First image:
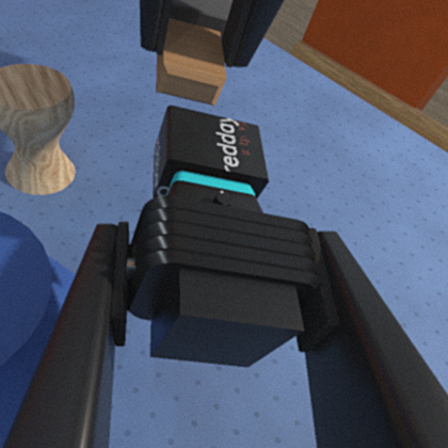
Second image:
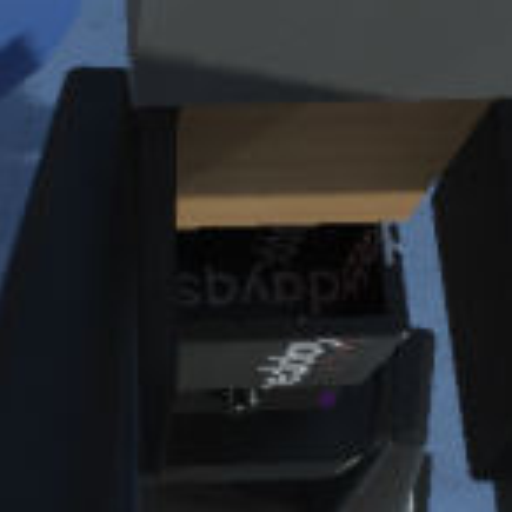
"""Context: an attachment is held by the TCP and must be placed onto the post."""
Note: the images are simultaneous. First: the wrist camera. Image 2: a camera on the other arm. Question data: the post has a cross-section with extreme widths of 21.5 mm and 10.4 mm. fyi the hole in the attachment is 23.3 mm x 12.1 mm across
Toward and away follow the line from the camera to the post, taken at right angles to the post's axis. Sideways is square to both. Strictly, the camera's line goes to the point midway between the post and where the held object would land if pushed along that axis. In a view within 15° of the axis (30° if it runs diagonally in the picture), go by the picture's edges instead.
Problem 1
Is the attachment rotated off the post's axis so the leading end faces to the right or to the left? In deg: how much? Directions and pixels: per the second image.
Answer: Right, 0.2°

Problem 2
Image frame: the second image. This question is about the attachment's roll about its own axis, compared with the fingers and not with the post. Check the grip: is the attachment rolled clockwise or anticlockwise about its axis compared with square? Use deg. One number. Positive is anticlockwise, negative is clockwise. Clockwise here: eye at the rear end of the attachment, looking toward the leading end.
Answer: -12.1

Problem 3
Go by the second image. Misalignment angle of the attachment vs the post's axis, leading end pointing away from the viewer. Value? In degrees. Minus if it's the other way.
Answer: 0.1
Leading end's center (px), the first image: (204,138)
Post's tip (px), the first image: (190,88)
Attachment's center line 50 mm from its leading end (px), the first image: (214,280)
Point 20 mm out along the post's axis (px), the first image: (192,128)
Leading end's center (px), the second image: (274,264)
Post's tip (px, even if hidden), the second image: (274,177)
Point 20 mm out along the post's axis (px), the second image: (245,251)
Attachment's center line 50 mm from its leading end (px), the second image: (220,374)
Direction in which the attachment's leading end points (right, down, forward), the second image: [0.03, -0.34, -0.94]
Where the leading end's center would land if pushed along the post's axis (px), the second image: (314,179)
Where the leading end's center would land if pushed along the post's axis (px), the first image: (201,90)
